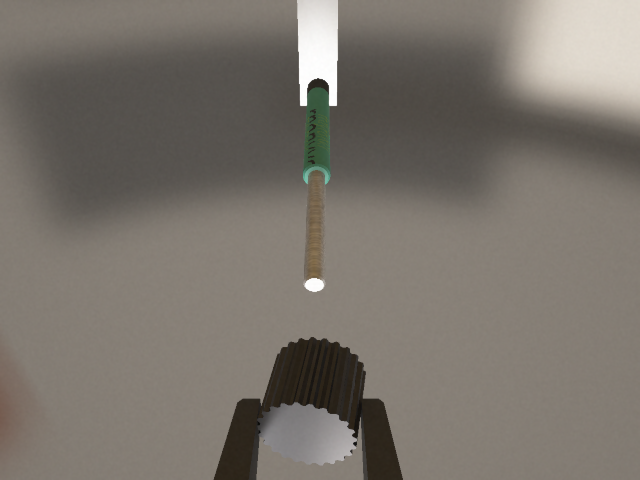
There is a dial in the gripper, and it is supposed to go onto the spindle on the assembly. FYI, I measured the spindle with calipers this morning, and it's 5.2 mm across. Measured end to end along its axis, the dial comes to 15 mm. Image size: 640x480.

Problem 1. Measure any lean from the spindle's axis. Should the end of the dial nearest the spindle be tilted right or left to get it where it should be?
left

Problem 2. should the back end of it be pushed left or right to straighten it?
right

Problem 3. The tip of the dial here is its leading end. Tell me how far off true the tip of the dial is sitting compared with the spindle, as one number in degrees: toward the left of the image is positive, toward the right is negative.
-9°

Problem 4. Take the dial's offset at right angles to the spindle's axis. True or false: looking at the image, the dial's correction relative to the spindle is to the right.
False

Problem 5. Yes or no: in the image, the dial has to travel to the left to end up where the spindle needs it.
Yes

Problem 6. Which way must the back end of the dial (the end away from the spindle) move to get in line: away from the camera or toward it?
Away from the camera
